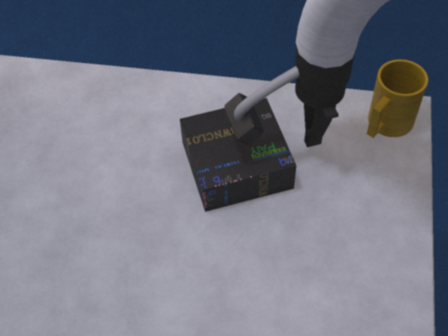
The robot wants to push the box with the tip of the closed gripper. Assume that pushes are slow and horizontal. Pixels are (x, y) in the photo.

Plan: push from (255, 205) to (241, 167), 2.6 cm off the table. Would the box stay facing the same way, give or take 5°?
Yes
